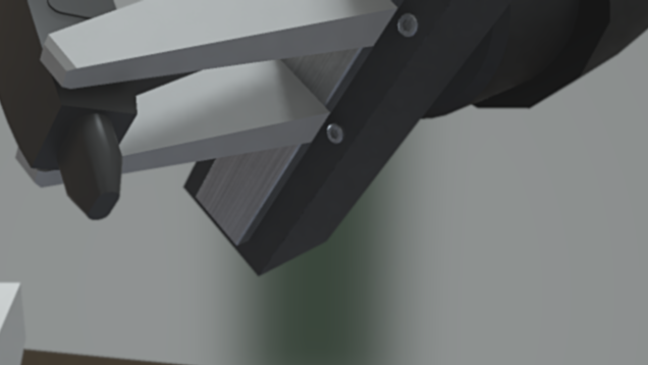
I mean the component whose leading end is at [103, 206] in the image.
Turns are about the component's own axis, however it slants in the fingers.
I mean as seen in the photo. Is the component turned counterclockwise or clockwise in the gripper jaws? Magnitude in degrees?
6.1 degrees clockwise
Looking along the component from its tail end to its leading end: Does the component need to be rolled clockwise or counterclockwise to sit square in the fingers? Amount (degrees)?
6.1 degrees clockwise
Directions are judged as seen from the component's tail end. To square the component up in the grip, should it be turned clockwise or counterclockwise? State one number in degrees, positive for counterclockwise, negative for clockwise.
-6.1
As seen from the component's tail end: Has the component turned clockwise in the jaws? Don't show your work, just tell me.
no
